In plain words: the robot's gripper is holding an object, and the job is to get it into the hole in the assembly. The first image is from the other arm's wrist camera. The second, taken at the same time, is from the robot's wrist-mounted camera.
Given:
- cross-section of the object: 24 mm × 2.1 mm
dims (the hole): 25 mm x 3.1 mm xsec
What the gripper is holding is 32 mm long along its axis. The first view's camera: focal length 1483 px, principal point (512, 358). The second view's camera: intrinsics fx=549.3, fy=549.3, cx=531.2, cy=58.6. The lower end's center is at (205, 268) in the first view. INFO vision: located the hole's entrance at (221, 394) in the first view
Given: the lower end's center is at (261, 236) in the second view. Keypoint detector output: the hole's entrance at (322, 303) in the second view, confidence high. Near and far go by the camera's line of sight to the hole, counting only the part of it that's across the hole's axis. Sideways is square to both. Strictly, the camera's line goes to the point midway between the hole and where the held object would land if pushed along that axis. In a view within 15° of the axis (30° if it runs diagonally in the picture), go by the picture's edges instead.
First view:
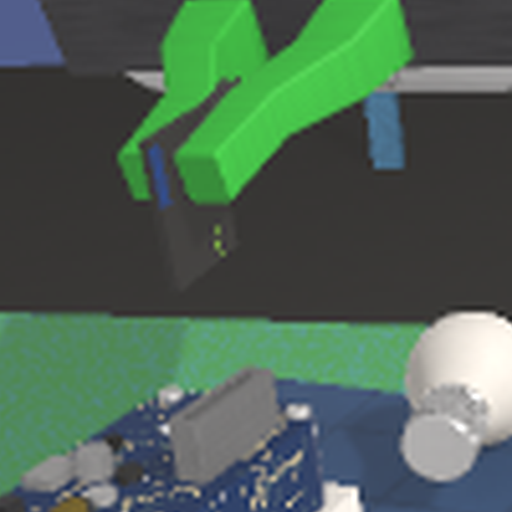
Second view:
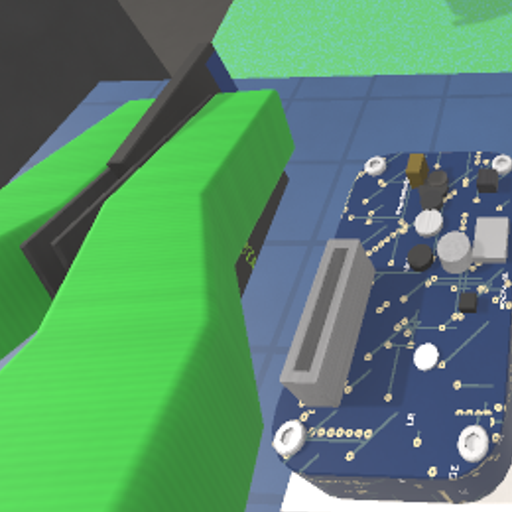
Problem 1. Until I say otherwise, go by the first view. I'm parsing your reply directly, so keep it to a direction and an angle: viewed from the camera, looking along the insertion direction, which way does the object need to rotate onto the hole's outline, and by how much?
clockwise 5°
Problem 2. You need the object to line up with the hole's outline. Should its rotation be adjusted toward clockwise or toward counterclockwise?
It should be adjusted toward clockwise.
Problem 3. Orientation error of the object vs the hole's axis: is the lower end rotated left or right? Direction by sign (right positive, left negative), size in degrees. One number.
1
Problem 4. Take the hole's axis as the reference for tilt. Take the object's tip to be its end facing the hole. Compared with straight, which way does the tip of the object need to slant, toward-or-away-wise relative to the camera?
Toward the camera
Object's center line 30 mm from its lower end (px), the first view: (177, 130)
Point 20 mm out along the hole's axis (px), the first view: (205, 307)
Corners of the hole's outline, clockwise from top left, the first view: (179, 418), (248, 370), (260, 371), (192, 420)
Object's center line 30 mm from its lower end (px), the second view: (172, 105)
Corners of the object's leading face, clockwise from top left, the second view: (278, 181), (289, 180), (240, 303), (226, 305)
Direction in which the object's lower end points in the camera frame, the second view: [0.10, 0.79, 0.61]
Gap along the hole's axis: 28.2 mm
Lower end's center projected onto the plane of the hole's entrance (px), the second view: (317, 309)
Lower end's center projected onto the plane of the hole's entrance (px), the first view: (227, 392)
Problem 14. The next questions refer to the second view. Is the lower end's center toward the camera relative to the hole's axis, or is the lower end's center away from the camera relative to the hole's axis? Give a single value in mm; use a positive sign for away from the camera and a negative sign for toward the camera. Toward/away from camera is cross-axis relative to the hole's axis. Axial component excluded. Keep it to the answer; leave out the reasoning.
-0.3
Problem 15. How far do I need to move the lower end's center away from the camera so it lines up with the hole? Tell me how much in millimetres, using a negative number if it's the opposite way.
0.3
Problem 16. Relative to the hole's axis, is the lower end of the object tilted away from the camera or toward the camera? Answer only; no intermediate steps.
Toward
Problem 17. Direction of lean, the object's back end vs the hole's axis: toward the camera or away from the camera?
Away
